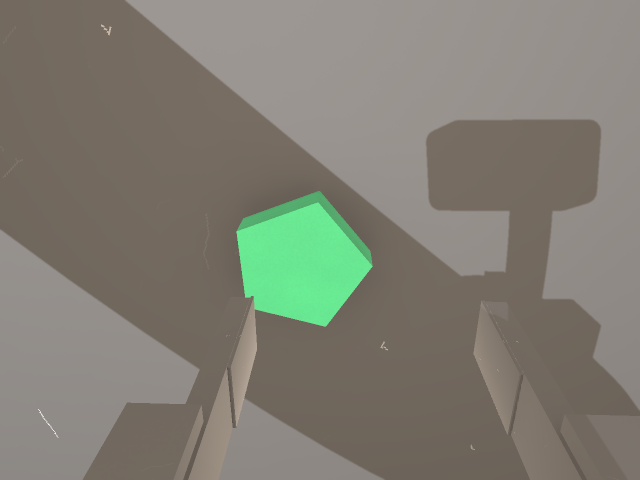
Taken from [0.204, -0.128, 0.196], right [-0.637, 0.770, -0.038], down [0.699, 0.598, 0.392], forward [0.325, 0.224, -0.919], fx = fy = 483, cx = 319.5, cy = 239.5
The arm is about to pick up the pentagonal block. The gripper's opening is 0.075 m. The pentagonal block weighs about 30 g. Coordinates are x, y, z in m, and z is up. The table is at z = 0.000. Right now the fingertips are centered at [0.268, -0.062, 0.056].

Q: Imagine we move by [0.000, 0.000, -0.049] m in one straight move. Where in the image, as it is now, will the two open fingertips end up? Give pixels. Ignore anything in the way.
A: [273, 261] and [447, 264]

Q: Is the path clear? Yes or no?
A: No

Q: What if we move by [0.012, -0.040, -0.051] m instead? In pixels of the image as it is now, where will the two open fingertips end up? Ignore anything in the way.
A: [183, 224] and [358, 226]

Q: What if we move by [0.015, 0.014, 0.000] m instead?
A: [261, 371] and [472, 376]

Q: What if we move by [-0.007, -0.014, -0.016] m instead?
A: [244, 264] and [453, 267]

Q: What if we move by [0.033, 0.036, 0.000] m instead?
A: [280, 432] and [479, 437]

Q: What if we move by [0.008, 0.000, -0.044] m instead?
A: [261, 278] and [436, 281]

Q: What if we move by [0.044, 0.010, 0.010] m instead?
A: [199, 432] and [410, 438]

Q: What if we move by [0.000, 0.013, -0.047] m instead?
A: [296, 280] and [469, 283]

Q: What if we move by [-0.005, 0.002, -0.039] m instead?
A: [282, 265] and [465, 268]
